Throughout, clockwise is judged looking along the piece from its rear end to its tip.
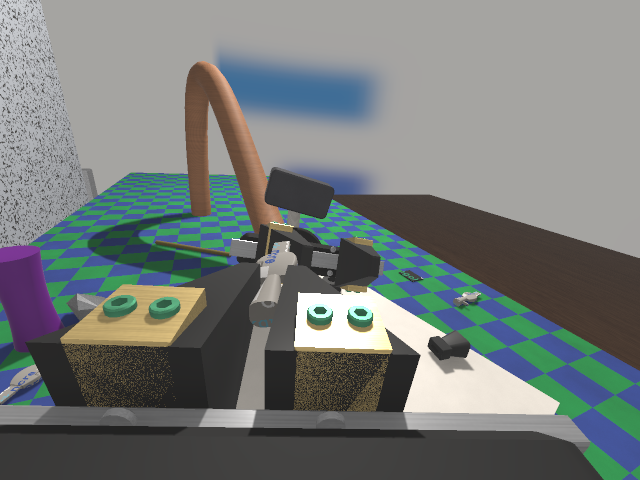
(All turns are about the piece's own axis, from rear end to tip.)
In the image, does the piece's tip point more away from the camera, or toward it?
away
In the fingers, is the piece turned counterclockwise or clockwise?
counterclockwise
